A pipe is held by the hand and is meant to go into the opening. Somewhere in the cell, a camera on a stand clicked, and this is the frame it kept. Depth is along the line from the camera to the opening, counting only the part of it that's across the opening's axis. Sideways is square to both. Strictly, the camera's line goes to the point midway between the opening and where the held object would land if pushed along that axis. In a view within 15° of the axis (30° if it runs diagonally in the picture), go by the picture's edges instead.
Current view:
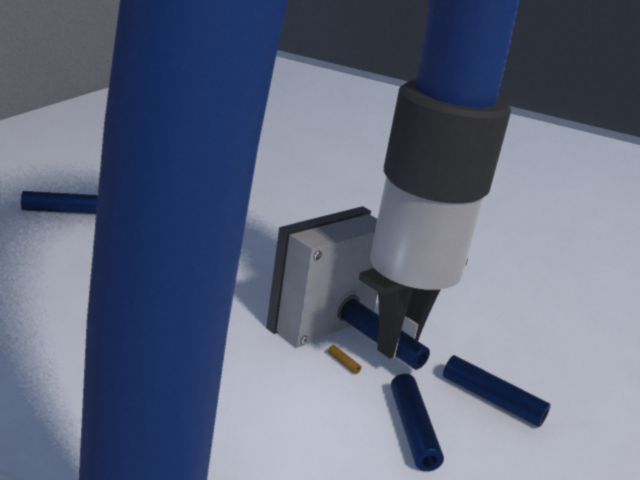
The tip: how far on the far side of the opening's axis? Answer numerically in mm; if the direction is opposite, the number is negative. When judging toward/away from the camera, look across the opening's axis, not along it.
1.2
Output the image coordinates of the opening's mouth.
(348, 307)
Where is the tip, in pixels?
(349, 309)
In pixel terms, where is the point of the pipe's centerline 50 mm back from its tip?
(396, 341)
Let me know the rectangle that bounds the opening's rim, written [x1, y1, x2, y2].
[337, 294, 359, 320]
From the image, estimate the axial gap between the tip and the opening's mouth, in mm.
0.2 mm
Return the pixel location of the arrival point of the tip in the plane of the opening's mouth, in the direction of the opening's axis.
(348, 309)
